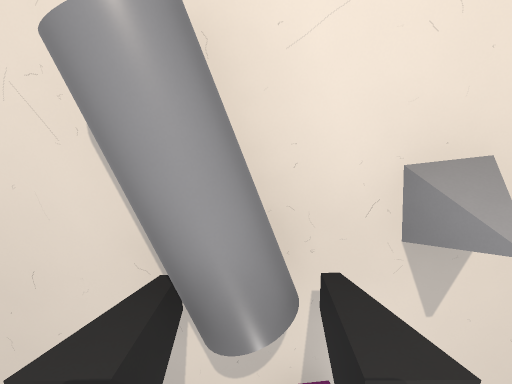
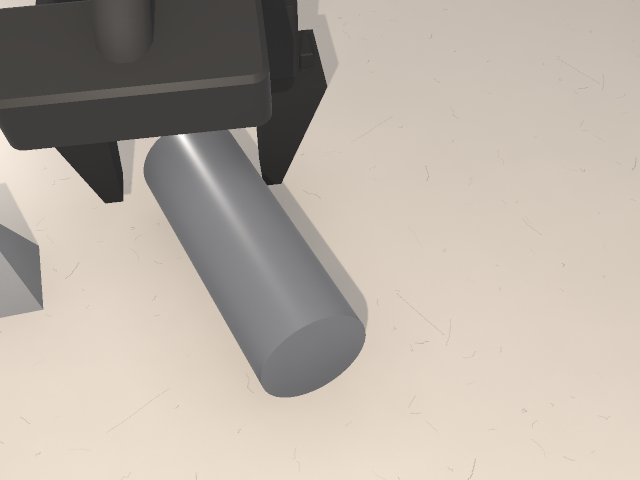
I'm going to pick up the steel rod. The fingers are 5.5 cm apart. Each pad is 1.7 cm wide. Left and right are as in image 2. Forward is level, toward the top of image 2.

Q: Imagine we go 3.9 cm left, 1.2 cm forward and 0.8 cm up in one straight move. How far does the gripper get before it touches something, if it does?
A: About 0.3 cm
